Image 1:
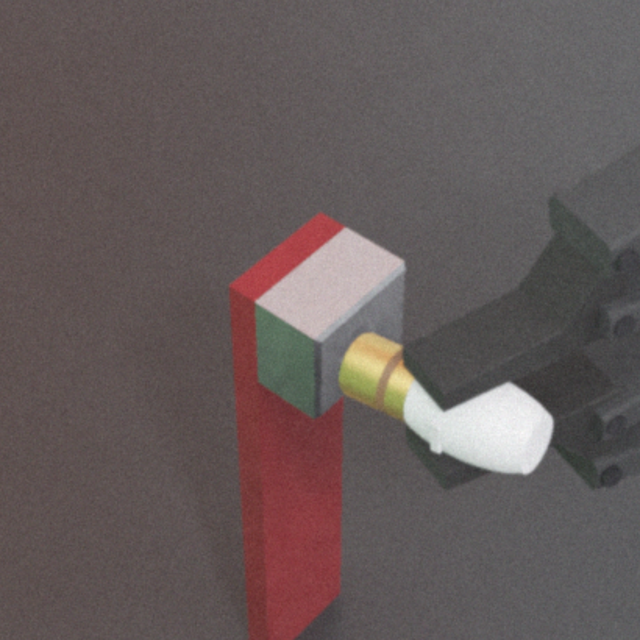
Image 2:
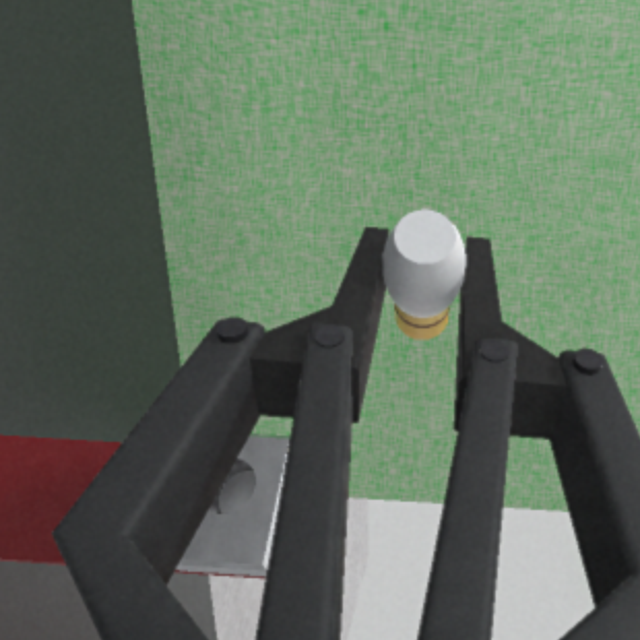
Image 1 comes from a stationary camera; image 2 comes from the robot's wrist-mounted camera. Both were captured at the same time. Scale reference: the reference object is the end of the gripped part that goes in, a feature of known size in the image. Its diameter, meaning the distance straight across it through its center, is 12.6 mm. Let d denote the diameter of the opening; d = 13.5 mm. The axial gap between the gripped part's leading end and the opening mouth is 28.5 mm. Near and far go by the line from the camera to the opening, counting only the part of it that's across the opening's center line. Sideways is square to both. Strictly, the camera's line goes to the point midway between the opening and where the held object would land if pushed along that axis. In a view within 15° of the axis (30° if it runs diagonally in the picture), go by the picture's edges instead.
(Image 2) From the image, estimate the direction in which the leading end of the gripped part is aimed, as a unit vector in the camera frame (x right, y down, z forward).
[-0.08, 0.43, 0.90]
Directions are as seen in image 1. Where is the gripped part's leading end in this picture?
(357, 362)
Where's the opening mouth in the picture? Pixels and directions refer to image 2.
(228, 485)
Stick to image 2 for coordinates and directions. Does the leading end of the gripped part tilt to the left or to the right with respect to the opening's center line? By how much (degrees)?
0.7 degrees left
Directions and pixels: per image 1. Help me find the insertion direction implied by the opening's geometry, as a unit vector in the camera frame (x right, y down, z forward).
[-0.75, -0.45, 0.49]
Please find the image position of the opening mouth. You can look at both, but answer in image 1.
(356, 349)
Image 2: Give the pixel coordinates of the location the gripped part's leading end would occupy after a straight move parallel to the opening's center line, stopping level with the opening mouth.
(428, 363)
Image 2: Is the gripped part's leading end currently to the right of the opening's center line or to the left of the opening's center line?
Right
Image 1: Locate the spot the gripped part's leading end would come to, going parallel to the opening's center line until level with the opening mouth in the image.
(245, 292)
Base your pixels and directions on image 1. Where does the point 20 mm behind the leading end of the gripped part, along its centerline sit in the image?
(447, 404)
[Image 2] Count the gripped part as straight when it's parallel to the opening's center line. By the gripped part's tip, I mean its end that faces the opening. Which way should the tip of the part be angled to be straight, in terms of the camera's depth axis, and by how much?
Toward the camera, 7.2°
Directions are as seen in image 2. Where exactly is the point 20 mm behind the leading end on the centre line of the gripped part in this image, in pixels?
(423, 279)
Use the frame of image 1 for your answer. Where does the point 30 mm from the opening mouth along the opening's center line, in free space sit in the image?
(462, 415)
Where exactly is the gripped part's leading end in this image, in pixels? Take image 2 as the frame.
(422, 315)
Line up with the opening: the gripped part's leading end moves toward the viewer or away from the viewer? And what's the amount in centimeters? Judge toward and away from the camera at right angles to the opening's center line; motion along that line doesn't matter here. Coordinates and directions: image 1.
5.85 cm away
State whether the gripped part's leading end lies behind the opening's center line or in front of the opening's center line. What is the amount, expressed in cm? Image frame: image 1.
5.85 cm in front
